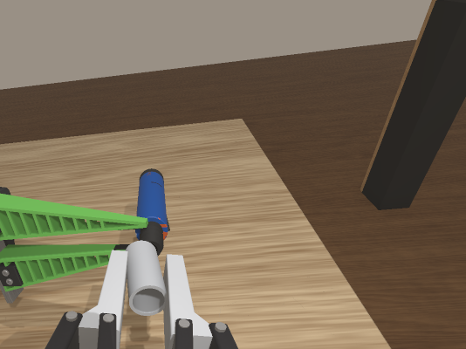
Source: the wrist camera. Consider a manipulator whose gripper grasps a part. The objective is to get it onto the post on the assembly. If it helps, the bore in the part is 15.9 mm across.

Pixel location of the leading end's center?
[140, 254]

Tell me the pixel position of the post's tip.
[151, 249]

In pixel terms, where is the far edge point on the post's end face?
[151, 258]

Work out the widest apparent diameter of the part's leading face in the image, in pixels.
32

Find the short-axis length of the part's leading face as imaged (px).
27

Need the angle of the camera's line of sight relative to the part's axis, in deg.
32.1

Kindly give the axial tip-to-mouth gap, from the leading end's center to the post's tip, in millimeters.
4.7

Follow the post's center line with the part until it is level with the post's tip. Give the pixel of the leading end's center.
[140, 250]

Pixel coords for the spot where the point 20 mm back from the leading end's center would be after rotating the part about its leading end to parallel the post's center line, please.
[139, 273]
